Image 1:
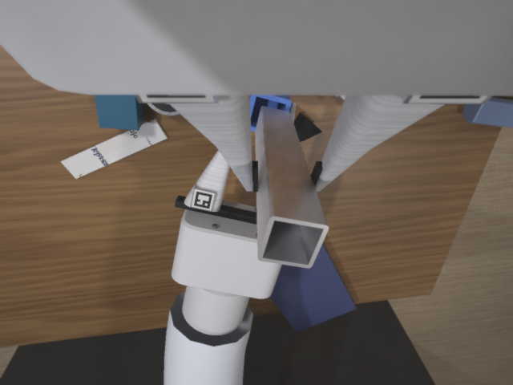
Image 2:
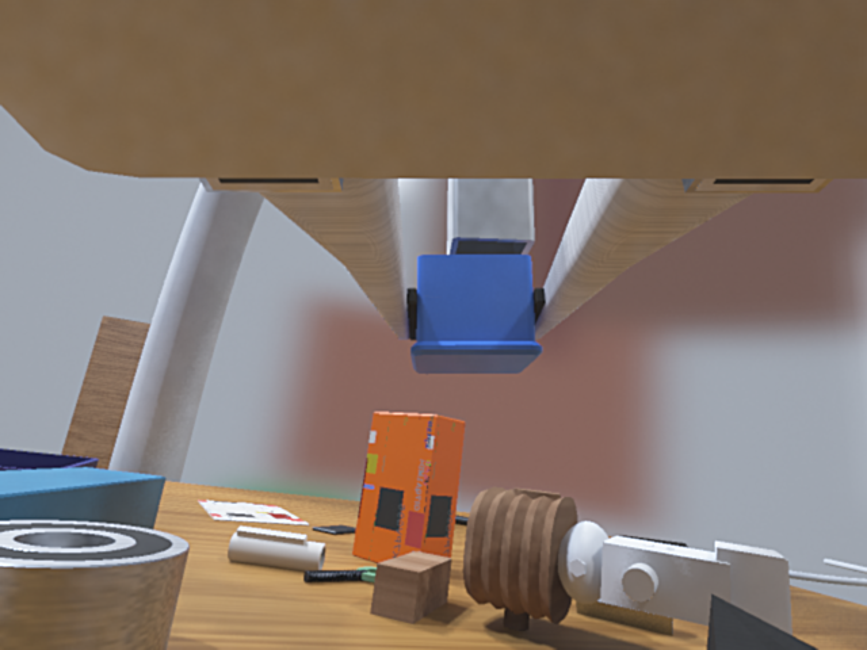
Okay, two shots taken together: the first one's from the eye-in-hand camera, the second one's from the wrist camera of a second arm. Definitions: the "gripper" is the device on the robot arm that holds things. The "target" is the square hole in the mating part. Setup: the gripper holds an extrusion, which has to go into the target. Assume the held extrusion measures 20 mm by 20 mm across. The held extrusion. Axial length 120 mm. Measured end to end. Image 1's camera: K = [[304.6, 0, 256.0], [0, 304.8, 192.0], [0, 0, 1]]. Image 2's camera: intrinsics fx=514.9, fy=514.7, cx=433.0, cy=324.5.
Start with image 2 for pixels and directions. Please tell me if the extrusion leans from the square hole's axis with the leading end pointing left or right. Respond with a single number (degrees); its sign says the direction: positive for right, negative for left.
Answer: -1

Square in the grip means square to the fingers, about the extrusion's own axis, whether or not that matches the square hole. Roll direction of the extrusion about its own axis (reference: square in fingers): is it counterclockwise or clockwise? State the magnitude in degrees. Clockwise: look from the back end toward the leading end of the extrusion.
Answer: 13° clockwise

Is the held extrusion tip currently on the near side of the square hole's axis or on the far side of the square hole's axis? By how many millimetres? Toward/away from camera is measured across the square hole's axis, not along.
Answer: 2.6 mm to the near side

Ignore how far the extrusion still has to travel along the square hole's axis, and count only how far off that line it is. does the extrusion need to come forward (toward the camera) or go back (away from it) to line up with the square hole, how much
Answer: back, 2.6 mm

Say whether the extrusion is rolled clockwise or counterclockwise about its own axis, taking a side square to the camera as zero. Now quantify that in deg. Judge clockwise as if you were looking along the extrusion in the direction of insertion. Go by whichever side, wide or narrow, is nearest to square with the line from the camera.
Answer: 9° counterclockwise

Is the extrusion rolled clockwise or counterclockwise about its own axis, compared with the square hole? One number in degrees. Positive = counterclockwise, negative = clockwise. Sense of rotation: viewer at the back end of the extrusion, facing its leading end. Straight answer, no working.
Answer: 2

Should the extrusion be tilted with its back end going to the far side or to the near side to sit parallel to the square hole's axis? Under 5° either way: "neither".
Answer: neither

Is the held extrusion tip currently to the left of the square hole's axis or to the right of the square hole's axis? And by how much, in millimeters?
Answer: 4.7 mm right

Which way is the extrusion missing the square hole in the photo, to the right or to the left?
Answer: It's missing it to the right.

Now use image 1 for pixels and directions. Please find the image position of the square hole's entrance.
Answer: (267, 115)

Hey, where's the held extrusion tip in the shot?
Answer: (272, 123)

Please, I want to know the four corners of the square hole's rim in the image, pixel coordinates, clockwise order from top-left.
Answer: (256, 96), (286, 104), (277, 132), (248, 125)

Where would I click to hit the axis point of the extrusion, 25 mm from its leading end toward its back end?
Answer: (274, 137)

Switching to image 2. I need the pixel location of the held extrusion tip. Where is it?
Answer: (488, 254)

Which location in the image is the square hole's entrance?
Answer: (470, 274)

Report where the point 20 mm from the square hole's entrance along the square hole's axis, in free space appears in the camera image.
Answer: (468, 204)

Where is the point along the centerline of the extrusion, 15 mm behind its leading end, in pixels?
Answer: (487, 201)

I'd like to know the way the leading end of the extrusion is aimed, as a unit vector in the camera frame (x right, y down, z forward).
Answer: [-0.02, 0.97, -0.25]

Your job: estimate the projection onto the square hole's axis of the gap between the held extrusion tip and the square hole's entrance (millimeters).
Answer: 4.3

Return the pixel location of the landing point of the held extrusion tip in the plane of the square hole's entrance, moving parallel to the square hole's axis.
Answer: (488, 270)

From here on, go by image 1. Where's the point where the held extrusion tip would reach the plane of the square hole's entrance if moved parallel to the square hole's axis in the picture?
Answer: (272, 120)
